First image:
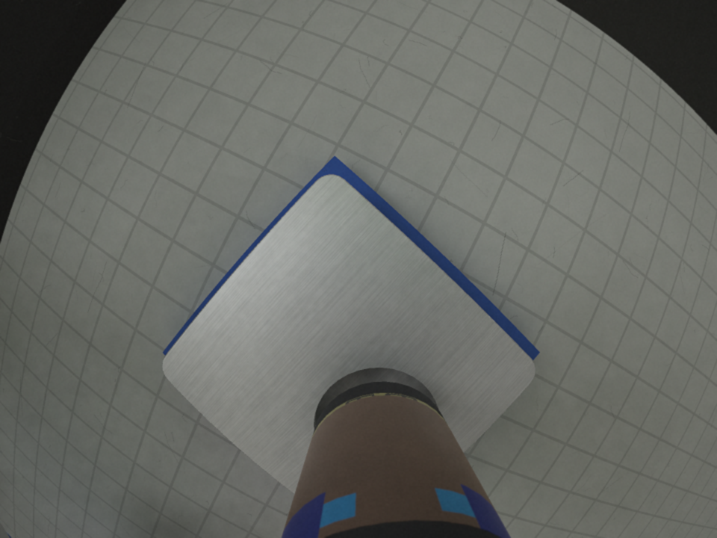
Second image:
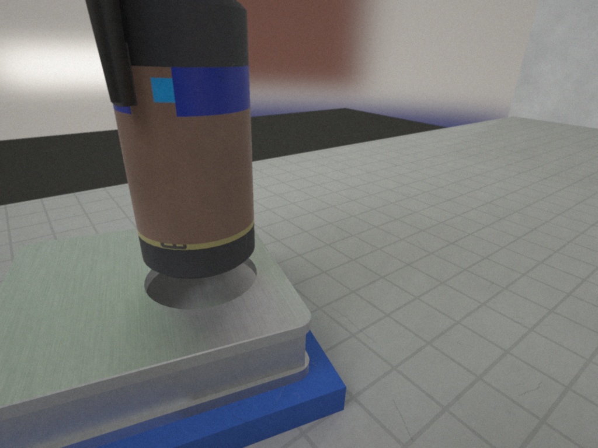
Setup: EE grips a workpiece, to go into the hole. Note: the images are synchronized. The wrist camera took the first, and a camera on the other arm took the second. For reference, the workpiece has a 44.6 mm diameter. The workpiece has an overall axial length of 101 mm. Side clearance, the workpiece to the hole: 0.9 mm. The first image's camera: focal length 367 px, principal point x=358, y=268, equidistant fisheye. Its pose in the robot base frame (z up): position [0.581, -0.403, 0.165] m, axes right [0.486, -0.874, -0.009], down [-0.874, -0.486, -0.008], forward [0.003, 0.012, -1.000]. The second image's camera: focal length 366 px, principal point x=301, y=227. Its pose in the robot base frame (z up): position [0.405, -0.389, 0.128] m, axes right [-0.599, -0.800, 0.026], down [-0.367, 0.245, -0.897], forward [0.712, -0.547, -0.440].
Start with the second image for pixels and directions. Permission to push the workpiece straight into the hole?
Yes. It's lined up and straight, so push it straight in.
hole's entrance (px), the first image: x=377, y=427
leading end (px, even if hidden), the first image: x=380, y=441
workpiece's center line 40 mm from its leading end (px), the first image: x=388, y=512
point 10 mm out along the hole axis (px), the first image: x=378, y=439
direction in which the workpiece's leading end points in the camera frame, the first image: [0.01, 0.01, 1.00]
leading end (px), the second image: x=201, y=251
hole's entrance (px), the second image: x=202, y=274
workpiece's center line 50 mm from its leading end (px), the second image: x=187, y=128
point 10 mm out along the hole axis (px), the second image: x=200, y=254
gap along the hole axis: 11.3 mm
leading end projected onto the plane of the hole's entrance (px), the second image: x=203, y=274
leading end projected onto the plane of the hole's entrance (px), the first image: x=378, y=428

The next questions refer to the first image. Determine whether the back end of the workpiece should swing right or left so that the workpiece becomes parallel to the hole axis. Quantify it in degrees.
0°
